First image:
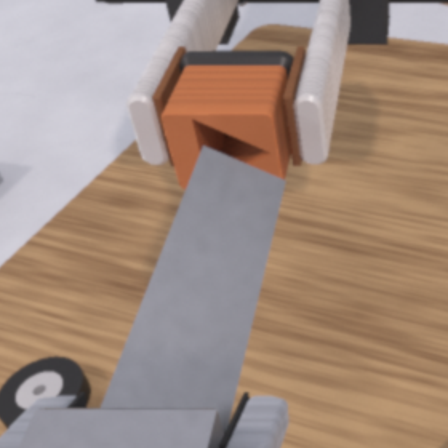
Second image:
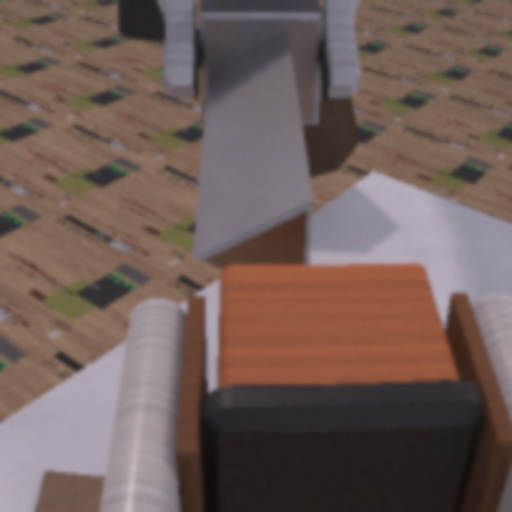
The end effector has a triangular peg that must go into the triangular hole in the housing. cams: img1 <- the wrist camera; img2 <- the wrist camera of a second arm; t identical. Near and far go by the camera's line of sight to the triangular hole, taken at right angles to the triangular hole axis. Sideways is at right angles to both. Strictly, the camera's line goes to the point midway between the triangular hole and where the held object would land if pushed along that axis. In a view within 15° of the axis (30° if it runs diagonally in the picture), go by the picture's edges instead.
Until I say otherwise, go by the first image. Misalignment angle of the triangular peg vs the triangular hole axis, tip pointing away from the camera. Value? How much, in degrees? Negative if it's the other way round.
0

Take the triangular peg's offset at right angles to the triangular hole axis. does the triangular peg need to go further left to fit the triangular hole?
yes

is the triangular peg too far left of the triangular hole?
no

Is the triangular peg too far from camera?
No

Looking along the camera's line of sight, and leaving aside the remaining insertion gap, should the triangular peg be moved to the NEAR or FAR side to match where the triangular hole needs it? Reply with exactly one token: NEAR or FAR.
FAR
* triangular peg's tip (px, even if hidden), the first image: (236,178)
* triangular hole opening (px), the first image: (224,153)
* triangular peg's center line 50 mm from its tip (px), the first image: (177,368)
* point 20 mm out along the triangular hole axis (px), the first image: (204,210)
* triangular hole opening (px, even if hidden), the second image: (320,332)
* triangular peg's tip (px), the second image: (271,259)
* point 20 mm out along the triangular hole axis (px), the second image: (309,243)
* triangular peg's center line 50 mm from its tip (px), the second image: (262,104)
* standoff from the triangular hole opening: 12 mm
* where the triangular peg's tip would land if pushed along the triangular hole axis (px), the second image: (274,318)
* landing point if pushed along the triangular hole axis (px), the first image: (247,144)

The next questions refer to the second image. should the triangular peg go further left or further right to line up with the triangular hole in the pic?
further right

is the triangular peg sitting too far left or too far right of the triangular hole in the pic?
too far left

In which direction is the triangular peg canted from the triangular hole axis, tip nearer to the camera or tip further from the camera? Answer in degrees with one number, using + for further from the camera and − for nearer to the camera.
0
